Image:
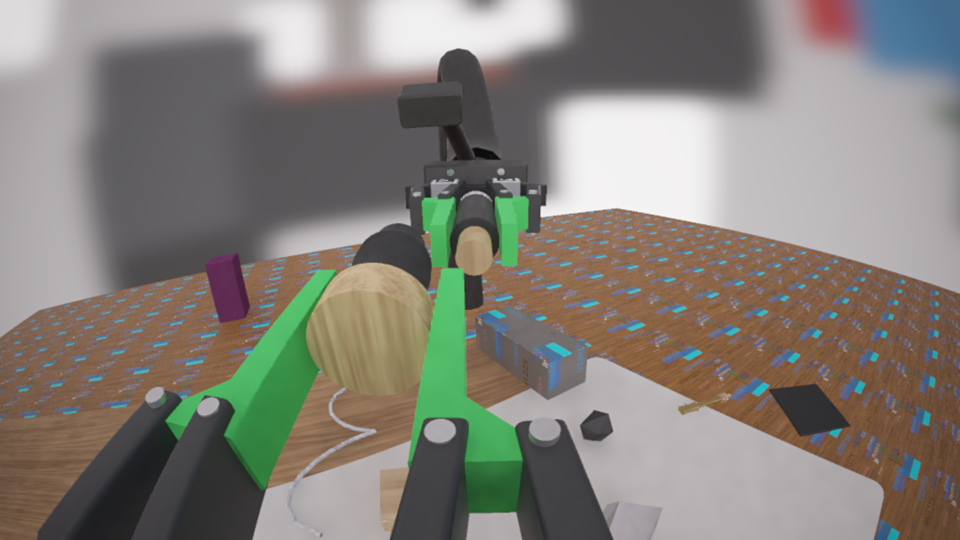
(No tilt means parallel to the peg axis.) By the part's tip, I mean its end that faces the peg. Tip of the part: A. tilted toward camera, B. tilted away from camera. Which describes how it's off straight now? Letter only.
A
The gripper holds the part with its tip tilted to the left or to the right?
The tip is tilted to the left.
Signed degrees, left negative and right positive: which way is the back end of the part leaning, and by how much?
+5°
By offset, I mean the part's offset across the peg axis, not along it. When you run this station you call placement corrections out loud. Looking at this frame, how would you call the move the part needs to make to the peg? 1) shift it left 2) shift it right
2
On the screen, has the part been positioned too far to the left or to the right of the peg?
It has been positioned too far to the left.
